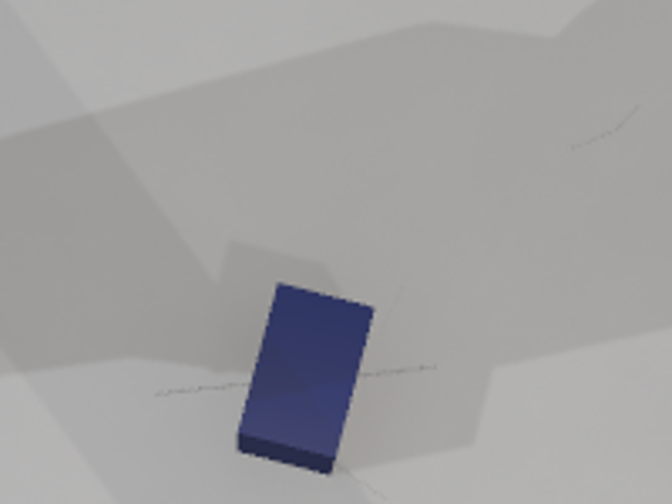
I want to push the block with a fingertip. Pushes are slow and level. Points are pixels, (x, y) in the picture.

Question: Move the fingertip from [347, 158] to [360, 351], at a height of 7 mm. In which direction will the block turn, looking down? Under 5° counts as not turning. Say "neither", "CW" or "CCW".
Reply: CW
